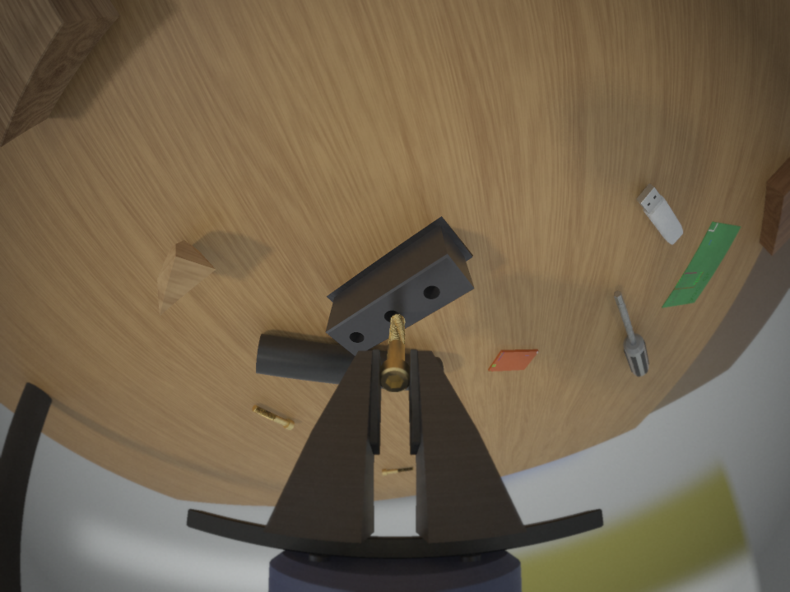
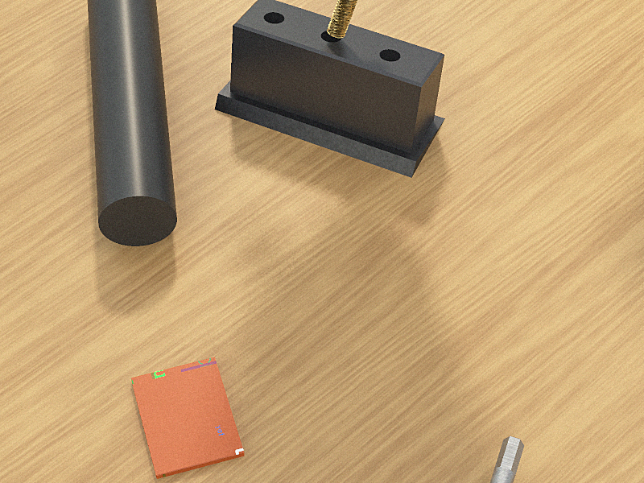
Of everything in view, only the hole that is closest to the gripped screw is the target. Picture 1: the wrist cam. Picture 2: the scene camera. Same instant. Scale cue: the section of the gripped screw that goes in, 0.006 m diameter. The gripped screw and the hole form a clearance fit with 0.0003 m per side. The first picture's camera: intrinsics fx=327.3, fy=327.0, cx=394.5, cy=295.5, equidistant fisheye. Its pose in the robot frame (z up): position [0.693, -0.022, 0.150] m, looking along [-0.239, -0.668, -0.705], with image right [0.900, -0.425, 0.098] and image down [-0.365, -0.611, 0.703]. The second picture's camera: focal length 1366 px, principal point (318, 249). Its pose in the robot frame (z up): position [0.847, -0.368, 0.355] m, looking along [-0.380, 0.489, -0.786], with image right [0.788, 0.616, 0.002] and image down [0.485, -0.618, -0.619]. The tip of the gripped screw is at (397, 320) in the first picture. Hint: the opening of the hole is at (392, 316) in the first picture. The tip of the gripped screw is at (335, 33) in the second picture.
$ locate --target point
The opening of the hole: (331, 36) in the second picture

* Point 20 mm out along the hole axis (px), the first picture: (391, 351)
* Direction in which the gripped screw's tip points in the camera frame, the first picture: [0.03, -0.37, 0.93]
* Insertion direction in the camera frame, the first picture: [0.01, -0.60, 0.80]
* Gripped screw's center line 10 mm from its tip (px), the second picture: (345, 5)
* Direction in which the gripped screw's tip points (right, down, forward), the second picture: [-0.30, 0.79, 0.54]
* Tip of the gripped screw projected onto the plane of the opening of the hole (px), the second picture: (334, 40)
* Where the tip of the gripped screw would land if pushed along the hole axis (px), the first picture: (397, 316)
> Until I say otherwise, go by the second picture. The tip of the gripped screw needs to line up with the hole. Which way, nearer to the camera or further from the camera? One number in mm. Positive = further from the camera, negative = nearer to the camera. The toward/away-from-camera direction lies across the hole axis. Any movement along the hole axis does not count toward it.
2.1
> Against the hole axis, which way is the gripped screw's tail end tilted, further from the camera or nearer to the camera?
Further
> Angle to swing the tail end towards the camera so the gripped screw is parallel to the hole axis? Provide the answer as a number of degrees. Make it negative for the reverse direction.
9
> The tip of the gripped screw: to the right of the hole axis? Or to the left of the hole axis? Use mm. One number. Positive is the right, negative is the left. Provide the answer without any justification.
1.2
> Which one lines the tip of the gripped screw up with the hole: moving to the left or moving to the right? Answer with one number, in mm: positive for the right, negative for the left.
-1.2
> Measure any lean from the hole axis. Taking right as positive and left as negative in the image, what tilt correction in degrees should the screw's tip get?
13°
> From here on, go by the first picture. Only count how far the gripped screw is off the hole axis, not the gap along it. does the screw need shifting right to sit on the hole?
no
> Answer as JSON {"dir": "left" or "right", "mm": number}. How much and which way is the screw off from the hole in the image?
{"dir": "right", "mm": 2.4}
